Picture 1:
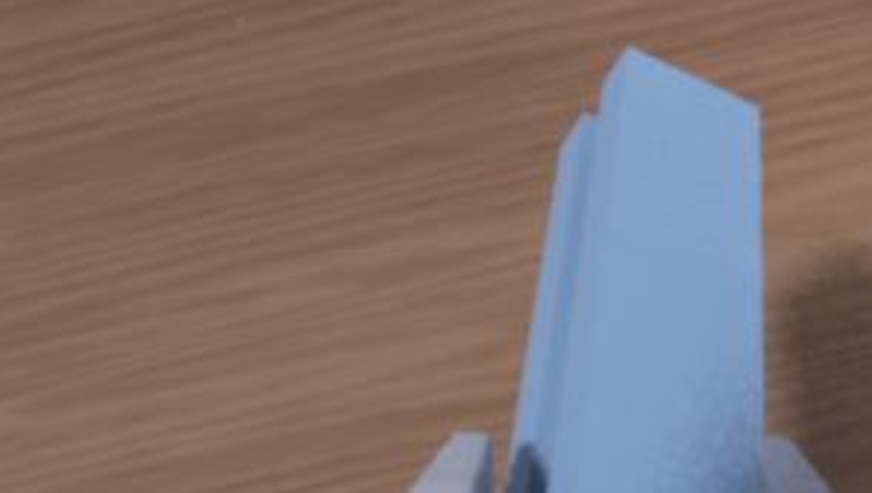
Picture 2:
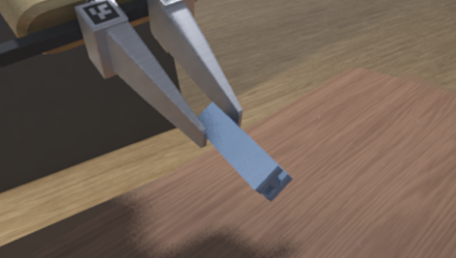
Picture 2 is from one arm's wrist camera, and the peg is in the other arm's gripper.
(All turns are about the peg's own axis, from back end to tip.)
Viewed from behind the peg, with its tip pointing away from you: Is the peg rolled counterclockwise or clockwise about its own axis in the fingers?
clockwise
